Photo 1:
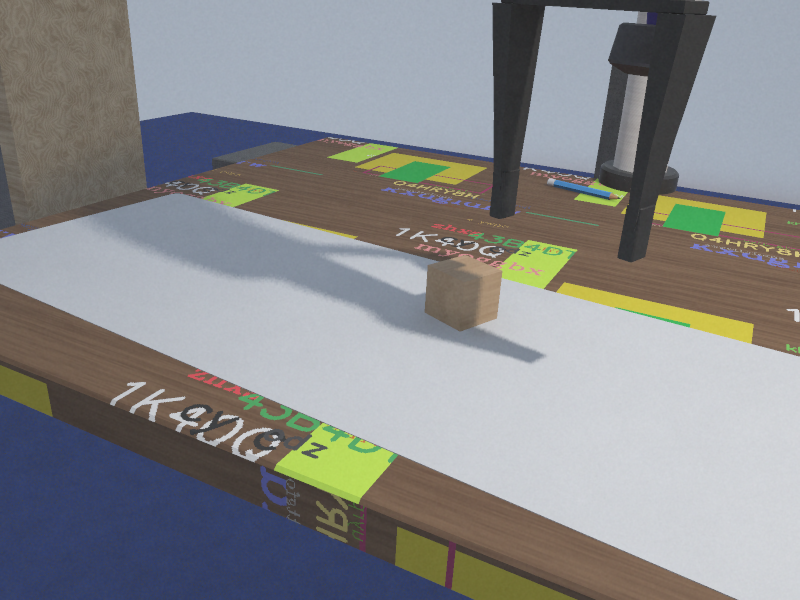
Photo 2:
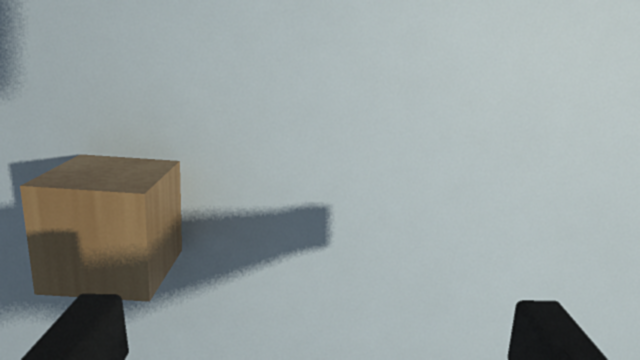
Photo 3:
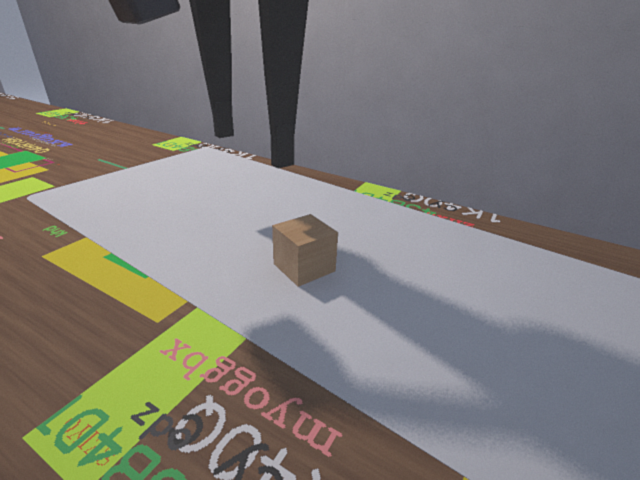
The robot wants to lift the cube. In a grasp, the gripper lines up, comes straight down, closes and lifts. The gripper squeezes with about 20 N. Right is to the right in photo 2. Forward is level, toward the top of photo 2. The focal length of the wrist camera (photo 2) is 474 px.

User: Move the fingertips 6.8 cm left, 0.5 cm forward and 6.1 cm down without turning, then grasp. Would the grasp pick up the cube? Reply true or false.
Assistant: true
